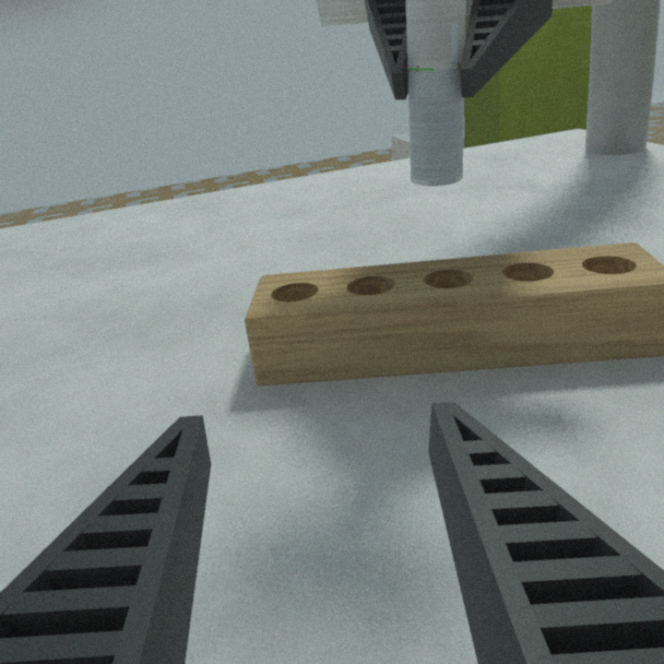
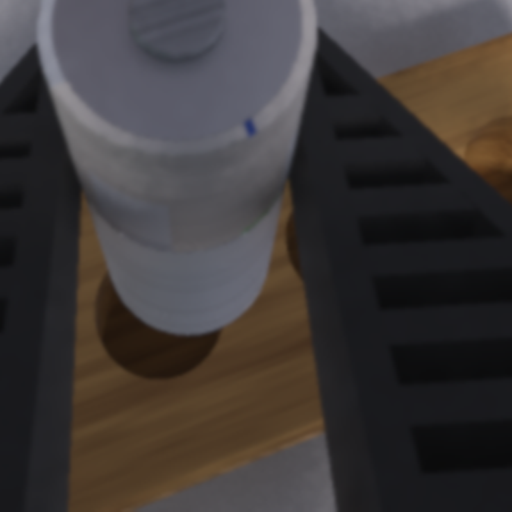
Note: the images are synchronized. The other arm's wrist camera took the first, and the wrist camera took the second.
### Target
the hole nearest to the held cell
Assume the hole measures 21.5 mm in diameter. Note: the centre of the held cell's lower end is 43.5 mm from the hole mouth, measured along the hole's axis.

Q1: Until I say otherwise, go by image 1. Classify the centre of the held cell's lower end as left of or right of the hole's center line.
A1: Left

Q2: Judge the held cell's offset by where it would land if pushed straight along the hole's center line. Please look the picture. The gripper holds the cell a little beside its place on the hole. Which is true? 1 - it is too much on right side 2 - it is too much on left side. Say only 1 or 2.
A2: 2

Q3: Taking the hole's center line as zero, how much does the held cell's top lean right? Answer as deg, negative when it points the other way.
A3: 1.6

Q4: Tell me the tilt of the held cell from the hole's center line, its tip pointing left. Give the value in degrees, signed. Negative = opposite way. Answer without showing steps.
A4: 1.6

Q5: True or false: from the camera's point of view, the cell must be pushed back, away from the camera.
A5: False

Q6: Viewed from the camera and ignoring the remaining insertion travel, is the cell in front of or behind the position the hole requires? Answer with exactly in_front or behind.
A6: behind

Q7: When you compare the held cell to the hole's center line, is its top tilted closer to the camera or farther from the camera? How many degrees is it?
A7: Closer, 1.8°

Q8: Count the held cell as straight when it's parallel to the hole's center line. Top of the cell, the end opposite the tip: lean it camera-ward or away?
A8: Away
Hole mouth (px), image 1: [448, 278]
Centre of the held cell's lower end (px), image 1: [436, 179]
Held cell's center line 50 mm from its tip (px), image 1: [435, 44]
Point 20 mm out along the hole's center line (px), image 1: [447, 234]
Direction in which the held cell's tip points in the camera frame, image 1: [0.09, 0.87, 0.48]
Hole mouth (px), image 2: [159, 309]
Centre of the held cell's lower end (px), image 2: [188, 249]
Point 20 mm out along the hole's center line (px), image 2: [159, 285]
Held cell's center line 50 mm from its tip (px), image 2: [181, 113]
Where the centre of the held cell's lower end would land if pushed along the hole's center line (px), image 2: [183, 308]
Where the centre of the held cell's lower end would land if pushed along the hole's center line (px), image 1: [439, 278]

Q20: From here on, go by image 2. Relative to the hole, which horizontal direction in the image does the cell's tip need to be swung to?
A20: Left

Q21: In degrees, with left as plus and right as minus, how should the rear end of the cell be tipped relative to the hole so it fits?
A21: -2.0°
